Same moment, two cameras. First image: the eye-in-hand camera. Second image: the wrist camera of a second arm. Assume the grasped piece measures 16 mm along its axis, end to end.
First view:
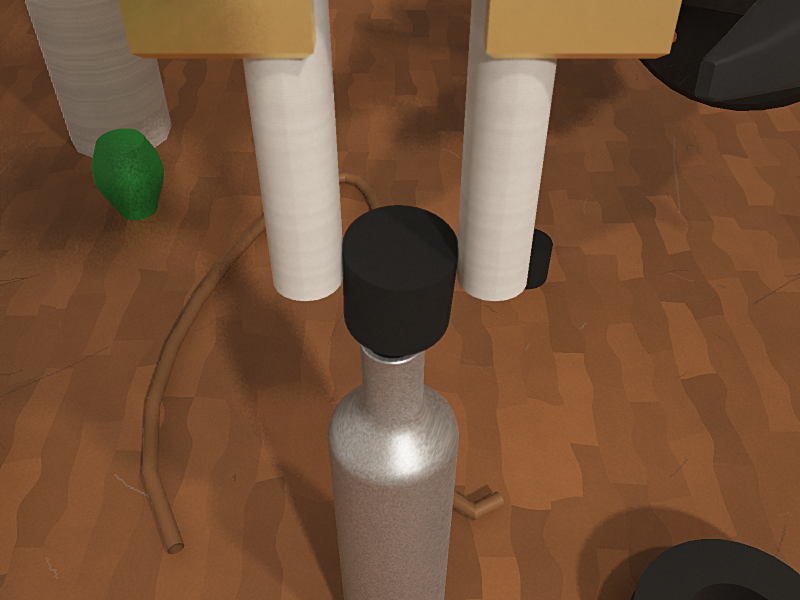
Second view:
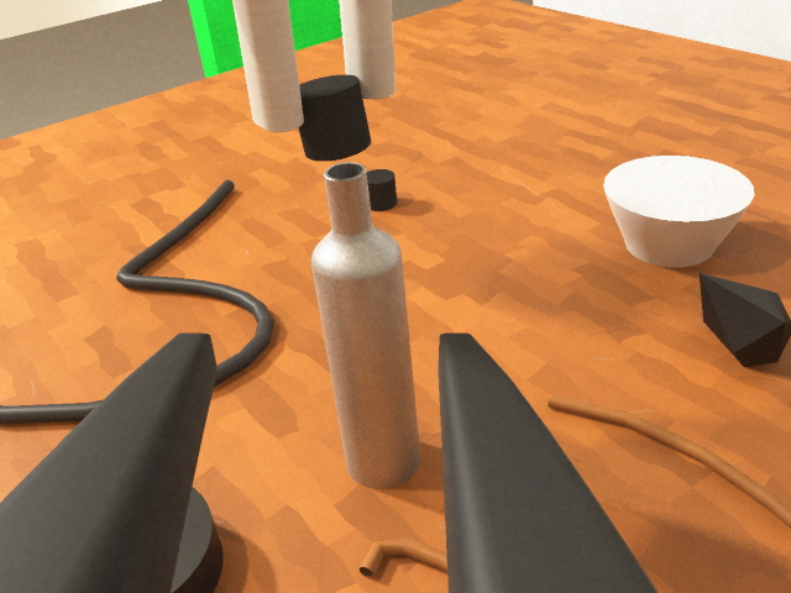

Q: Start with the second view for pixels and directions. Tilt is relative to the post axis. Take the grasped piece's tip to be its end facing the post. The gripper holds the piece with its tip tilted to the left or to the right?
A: The tip is tilted to the right.
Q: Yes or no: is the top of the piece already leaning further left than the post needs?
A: yes
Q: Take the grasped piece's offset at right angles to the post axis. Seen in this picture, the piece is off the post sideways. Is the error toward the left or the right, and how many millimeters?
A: Toward the left, 1 mm
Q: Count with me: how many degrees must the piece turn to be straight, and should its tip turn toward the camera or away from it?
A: 4 degrees, away from the camera.
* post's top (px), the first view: (392, 338)
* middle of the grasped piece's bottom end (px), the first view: (396, 313)
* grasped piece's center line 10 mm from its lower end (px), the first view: (399, 273)
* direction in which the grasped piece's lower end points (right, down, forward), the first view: [-0.04, 0.63, 0.77]
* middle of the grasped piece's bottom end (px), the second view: (338, 148)
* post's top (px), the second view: (344, 170)
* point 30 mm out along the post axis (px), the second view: (329, 55)
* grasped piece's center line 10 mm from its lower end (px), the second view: (329, 110)
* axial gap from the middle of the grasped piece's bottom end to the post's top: 6 mm
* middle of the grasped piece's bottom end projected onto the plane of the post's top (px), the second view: (341, 171)
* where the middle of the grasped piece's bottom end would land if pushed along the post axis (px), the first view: (396, 340)
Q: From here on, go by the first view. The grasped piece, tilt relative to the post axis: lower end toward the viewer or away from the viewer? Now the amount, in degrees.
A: 6° away
